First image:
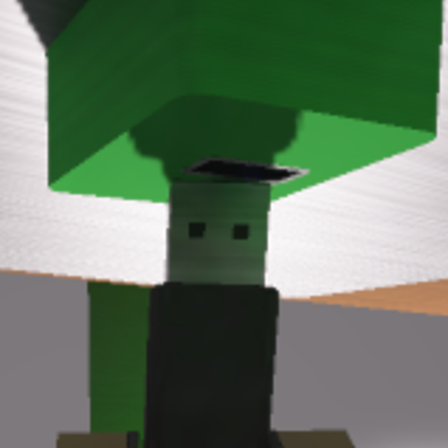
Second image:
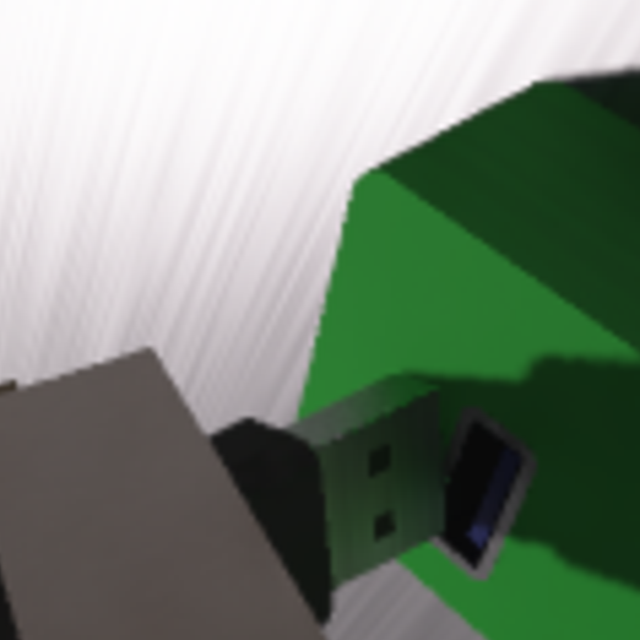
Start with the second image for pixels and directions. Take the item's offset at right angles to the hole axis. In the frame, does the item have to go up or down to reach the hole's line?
It has to go down in the frame.
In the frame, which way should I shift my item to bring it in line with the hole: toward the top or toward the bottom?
bottom
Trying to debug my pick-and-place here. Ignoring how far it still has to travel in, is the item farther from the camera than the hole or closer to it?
Farther
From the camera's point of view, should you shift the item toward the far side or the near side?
The near side
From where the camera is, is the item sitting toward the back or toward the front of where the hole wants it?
back
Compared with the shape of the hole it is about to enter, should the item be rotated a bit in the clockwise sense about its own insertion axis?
Yes
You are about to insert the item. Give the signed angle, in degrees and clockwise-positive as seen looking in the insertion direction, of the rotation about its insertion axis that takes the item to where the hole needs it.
+25°
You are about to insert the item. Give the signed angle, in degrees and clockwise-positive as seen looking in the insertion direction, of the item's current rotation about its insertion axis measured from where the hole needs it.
-25°
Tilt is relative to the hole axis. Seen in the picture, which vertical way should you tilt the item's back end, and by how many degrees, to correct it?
Down, 2°
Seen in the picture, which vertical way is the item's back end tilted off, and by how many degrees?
Up, 2°
